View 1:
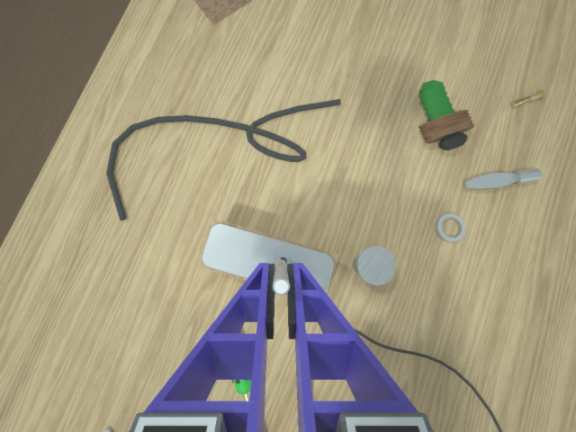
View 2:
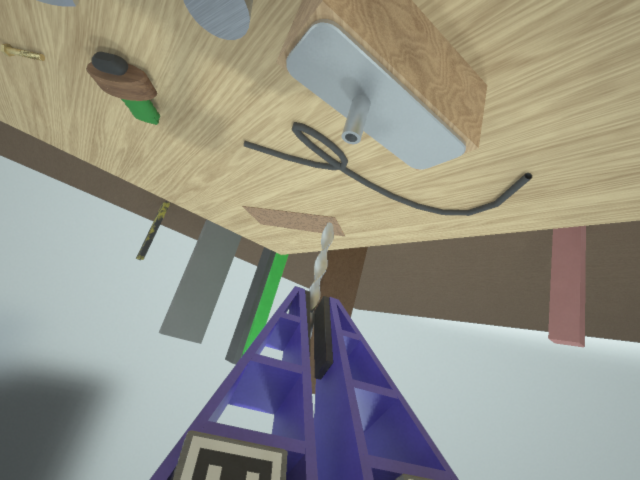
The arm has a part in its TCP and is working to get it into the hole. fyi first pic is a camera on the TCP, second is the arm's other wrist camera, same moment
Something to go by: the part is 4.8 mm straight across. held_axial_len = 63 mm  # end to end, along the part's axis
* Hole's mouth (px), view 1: [283, 261]
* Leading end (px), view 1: [281, 262]
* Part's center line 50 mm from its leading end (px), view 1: [281, 279]
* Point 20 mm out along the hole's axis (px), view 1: [283, 262]
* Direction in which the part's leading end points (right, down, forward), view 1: [0.00, 0.05, 1.00]
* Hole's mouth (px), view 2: [351, 137]
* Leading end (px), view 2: [330, 225]
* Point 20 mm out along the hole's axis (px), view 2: [339, 177]
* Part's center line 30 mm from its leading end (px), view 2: [312, 299]
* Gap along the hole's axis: 41.2 mm
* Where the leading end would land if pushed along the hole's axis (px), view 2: [355, 139]
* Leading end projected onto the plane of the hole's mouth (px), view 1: [280, 261]
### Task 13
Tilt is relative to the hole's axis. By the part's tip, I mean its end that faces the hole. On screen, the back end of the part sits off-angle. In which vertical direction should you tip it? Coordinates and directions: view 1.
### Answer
Up
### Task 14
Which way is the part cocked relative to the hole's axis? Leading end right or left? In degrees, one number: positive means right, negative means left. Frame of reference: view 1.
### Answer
1
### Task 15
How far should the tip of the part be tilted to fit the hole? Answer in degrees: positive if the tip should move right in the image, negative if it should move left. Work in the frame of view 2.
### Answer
+2°
